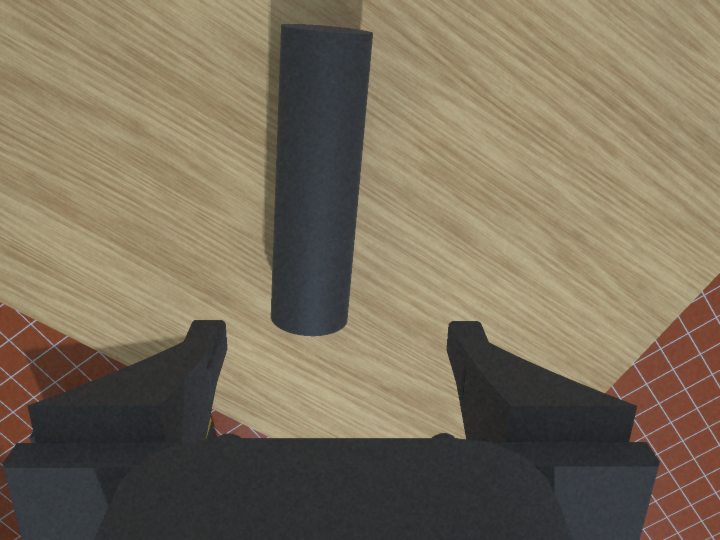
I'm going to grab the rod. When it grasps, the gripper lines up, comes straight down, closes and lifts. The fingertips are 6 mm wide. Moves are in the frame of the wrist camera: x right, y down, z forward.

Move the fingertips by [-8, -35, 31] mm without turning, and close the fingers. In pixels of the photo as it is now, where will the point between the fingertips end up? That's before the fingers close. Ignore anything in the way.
[313, 208]

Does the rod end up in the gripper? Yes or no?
No
